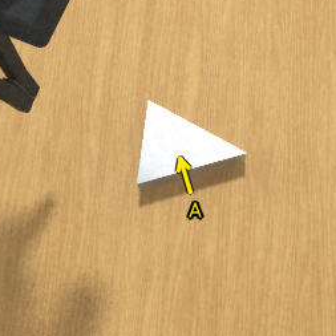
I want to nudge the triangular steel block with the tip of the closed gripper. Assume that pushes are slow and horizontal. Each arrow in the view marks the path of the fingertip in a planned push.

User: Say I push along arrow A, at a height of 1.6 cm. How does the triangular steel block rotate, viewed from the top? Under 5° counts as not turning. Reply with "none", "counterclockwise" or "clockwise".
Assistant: none
